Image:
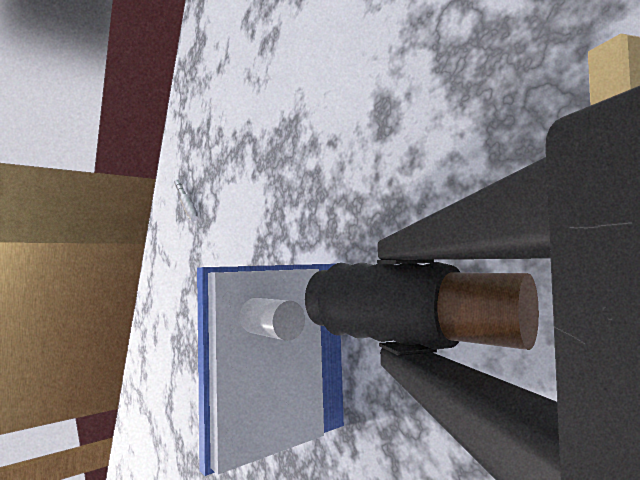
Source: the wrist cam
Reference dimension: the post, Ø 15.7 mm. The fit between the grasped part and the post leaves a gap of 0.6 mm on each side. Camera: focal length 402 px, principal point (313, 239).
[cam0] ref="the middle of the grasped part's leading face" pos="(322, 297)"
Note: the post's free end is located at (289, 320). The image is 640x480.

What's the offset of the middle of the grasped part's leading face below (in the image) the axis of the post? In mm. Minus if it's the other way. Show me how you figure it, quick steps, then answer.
Leading end at (322, 297), post at (289, 320)
Gap along the axis ≈ 12.5 mm
Pushed straight on, it lands at (303, 296)
Its miss has a component of 25.7 px up in the image
Scale that way ≈ 2.52 px/mm
Offset = 25.7 / 2.52 = 10.2 mm
Answer: -10.2

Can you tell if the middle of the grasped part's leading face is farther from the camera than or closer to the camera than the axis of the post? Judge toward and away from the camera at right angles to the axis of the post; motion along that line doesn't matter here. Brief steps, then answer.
Leading end at (322, 297), post at (289, 320)
Gap along the axis ≈ 12.5 mm
Pushed straight on, it lands at (303, 296)
Its miss has a component of 11.6 px farther from the camera
Scale that way ≈ 2.01 px/mm
Offset = 11.6 / 2.01 = 5.8 mm
Answer: farther

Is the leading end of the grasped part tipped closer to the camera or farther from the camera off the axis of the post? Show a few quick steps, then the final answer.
Leading end at (322, 297)
50 mm back along its center line: (448, 305)
If it were straight, that would be at (433, 304)
The difference has a component of 18.3 px farther from the camera
At about 2.03 px/mm, that's 18.3 / 2.03 = 9.0 mm
Its tail end leans asin(9.0 / 50) = 10° that way, so its leading end points closer to the camera
Answer: closer
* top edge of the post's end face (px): (291, 300)
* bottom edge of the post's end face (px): (287, 340)
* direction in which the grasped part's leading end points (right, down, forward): [-0.75, 0.05, 0.66]
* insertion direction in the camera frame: [-0.61, 0.07, 0.79]
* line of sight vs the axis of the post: 35°
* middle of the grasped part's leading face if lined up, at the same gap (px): (308, 323)
